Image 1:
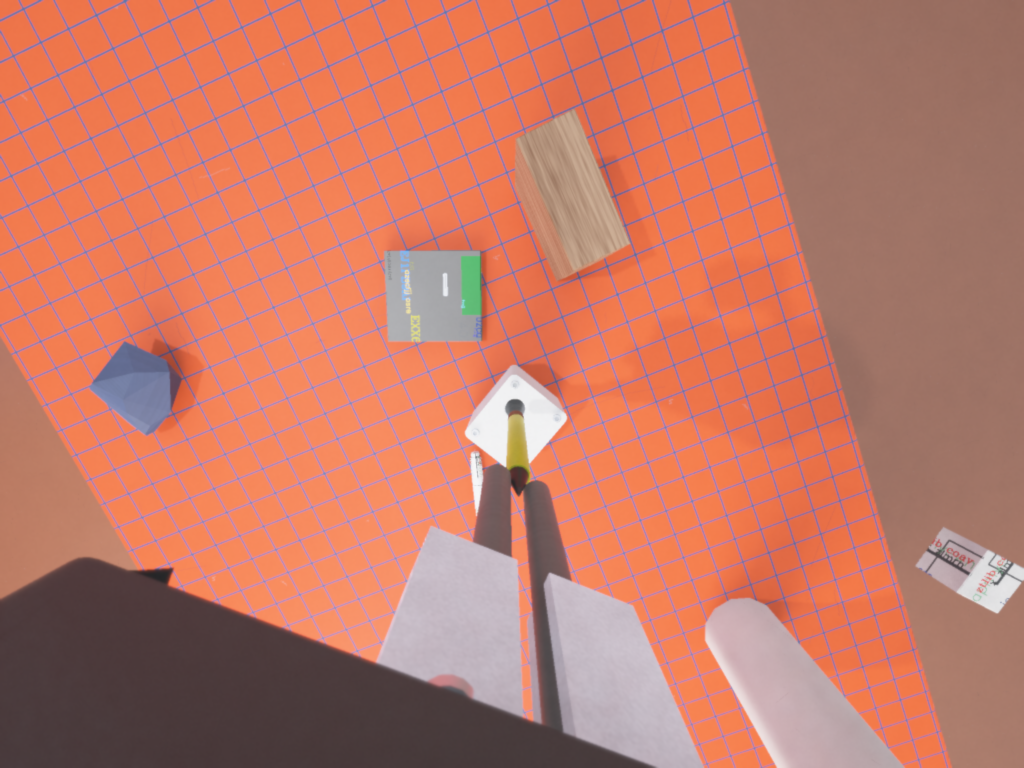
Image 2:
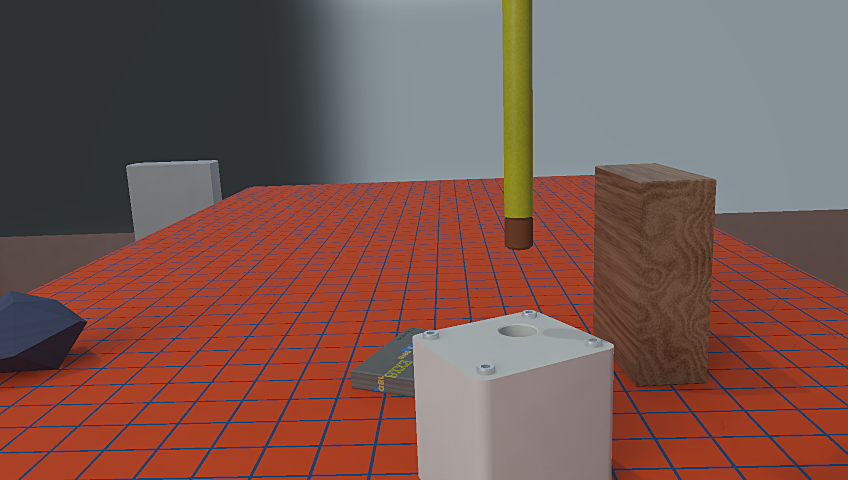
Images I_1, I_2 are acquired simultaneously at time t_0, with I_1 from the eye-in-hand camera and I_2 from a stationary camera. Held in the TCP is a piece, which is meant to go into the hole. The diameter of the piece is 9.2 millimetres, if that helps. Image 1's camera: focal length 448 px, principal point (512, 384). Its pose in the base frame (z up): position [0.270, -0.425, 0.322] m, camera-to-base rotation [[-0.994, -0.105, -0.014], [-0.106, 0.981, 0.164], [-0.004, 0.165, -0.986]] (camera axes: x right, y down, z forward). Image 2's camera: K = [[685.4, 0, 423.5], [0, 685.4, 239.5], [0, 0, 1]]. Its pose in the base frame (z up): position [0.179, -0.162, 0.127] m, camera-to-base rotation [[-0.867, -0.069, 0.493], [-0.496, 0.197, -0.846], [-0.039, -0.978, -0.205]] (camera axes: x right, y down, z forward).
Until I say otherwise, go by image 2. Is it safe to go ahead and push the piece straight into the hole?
Yes. It's lined up and straight, so slide it straight in.
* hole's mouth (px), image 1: (515, 408)
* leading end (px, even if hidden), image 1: (515, 417)
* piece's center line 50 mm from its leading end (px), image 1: (516, 444)
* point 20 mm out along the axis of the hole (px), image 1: (515, 416)
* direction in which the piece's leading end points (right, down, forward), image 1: [0.00, -0.16, 0.99]
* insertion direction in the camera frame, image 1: [0.00, -0.16, 0.99]
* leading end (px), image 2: (518, 247)
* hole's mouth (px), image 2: (517, 330)
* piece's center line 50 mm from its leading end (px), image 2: (517, 90)
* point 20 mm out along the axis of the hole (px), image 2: (517, 271)
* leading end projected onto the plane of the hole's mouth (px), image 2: (519, 329)
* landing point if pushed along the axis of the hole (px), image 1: (515, 407)
